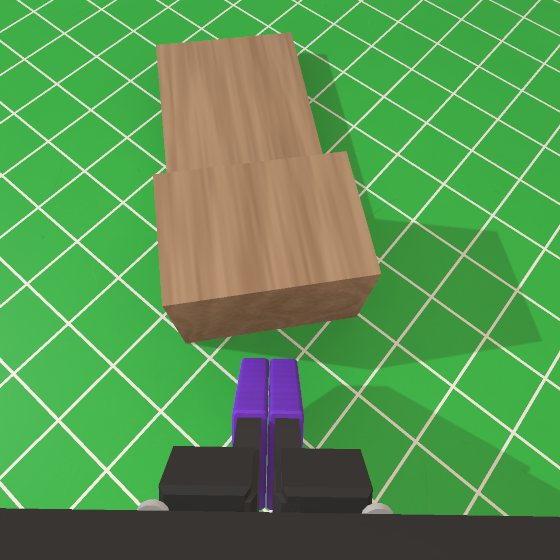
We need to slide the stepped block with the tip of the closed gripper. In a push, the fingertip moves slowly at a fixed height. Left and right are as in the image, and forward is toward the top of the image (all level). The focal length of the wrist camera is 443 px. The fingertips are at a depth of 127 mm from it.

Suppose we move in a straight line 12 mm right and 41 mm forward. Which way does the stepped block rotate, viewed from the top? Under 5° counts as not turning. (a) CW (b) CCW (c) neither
b

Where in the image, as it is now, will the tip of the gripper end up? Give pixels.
[307, 269]

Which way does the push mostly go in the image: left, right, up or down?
up

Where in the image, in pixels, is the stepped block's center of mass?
[252, 198]

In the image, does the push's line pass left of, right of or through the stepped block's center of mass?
Right of it

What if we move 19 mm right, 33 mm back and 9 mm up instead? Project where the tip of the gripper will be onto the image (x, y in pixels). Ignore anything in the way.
[346, 534]
